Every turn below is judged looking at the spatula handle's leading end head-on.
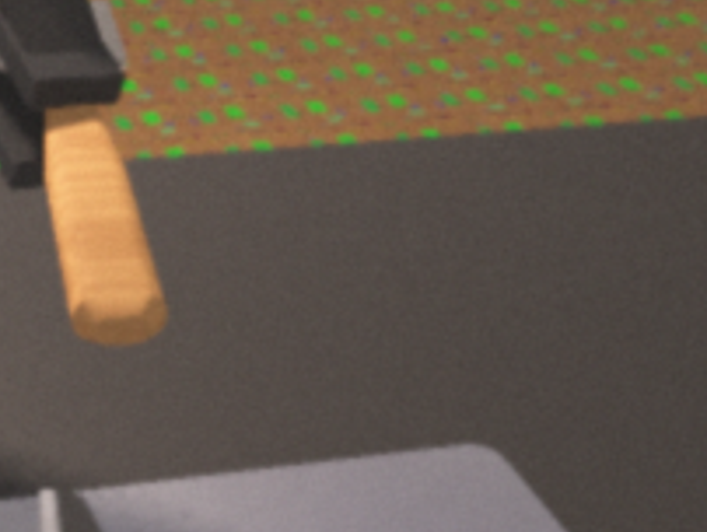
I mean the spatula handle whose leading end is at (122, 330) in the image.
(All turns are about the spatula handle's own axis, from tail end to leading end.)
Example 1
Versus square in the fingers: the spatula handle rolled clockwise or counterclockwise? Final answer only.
counterclockwise
